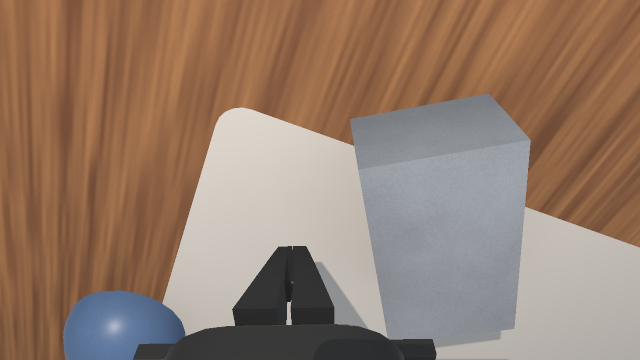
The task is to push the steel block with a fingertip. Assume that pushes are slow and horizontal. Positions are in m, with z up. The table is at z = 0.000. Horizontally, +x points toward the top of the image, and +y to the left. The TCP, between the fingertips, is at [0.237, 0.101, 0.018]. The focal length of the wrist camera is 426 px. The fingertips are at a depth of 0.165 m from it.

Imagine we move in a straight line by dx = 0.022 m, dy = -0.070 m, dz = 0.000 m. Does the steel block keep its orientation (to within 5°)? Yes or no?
No

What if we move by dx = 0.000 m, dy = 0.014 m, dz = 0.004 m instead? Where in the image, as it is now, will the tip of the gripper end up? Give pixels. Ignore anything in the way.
[256, 262]

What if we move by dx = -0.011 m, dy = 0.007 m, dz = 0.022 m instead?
[272, 320]

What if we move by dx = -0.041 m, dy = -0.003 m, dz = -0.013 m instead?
[304, 300]

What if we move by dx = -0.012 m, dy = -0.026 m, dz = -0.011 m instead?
[357, 258]
